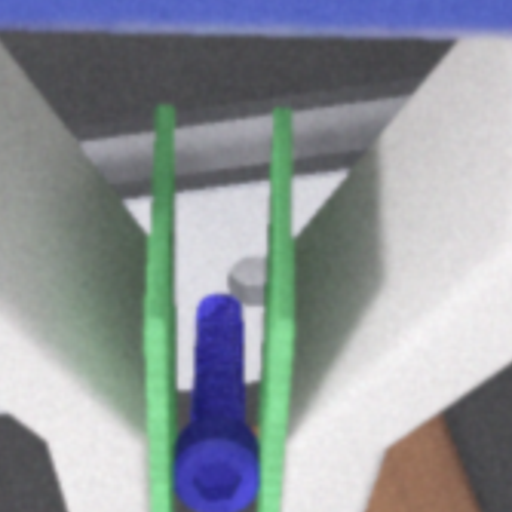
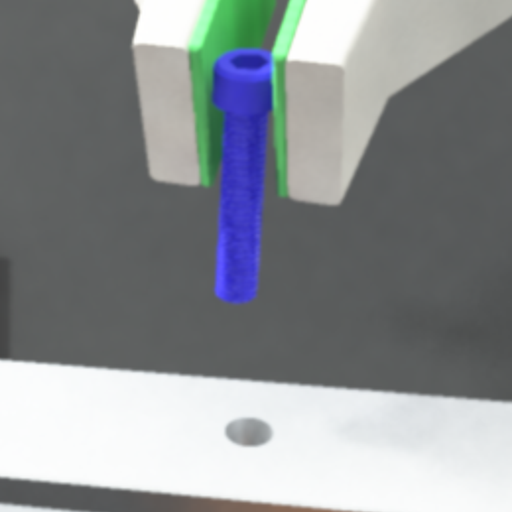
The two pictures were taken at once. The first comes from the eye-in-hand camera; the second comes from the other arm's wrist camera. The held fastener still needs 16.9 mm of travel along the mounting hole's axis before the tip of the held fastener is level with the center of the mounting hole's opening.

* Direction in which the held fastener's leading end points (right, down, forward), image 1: [0.01, -0.64, 0.77]
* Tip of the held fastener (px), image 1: (219,313)
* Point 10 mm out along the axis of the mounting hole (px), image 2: (253,367)
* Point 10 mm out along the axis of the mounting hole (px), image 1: (255,326)
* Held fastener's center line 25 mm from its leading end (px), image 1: (217,450)
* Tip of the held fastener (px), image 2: (236,292)
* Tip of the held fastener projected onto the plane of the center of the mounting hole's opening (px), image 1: (221,237)
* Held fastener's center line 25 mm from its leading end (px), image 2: (246,103)

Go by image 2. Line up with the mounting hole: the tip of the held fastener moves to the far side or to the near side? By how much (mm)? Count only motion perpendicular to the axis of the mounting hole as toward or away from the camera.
Near side, 5.7 mm

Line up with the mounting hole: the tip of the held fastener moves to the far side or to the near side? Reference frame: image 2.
Near side
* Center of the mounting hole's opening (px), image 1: (254,281)
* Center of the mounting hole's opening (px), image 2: (248,432)
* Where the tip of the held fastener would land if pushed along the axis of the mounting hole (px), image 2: (230,403)

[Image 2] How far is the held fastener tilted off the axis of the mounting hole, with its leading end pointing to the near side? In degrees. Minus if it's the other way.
0.0
